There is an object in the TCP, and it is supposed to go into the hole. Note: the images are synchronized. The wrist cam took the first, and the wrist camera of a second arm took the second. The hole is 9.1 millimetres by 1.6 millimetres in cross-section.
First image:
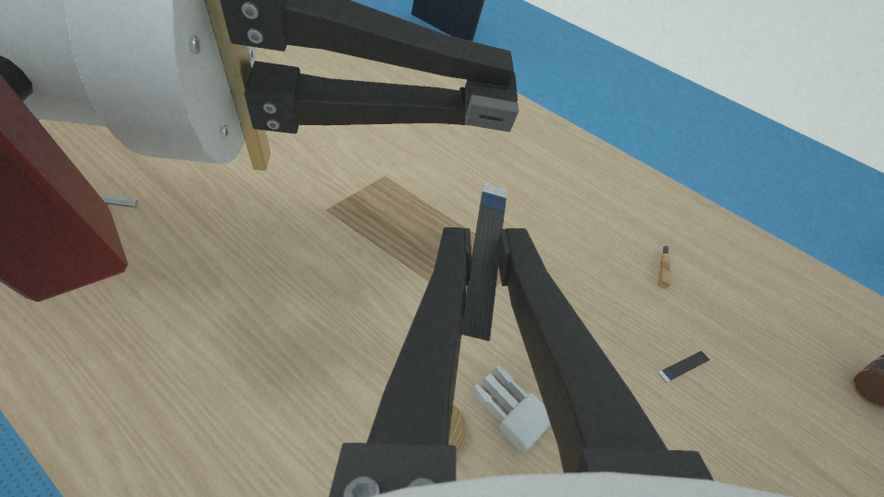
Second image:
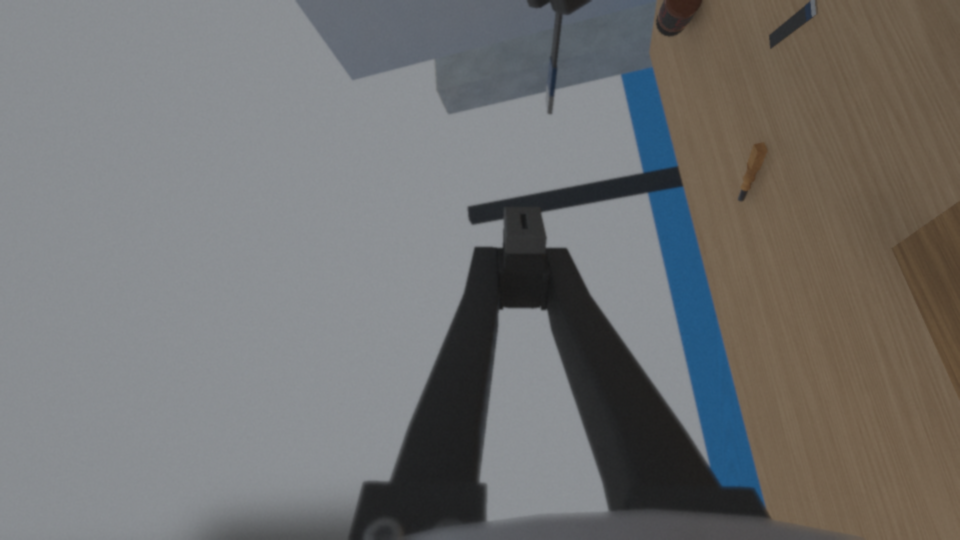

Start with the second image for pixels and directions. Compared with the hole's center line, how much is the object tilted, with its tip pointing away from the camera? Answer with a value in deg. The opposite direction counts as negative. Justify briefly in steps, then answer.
Tip at [548, 106]
10 mm back along its center line: [553, 61]
If it were straight, that would be at [552, 60]
The difference has a component of 1.0 px closer to the camera
At about 0.71 px/mm, that's 1.0 / 0.71 = 1.4 mm
Its rear end leans asin(1.4 / 10) = 8° that way, so its tip points farther from the camera
Answer: 8
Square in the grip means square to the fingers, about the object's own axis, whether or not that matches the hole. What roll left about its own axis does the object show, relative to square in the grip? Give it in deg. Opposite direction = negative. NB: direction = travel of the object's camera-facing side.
14
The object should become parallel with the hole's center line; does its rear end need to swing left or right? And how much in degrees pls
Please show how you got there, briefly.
Tip at [548, 106]
10 mm back along its center line: [553, 61]
If it were straight, that would be at [552, 60]
The difference has a component of 1.0 px right
At about 4.56 px/mm, that's 1.0 / 4.56 = 0.2 mm
Its rear end leans asin(0.2 / 10) = 1° that way, so its tip points left
Answer: Left, 1°
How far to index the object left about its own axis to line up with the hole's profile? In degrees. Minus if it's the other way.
-2
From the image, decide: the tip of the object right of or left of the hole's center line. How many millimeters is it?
Right, 3.9 mm
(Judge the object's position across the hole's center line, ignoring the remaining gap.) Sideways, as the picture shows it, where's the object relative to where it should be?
Too far right
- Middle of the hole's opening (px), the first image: [491, 118]
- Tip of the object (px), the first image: [495, 186]
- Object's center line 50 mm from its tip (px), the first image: [477, 319]
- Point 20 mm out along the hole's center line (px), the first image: [493, 158]
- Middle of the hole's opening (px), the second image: [524, 220]
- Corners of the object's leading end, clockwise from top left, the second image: [545, 99], [549, 100], [552, 114], [547, 114]
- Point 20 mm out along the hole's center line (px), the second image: [529, 146]
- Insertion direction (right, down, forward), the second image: [-0.01, 0.83, 0.55]
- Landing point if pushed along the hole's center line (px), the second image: [539, 218]
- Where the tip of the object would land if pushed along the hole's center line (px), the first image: [492, 127]
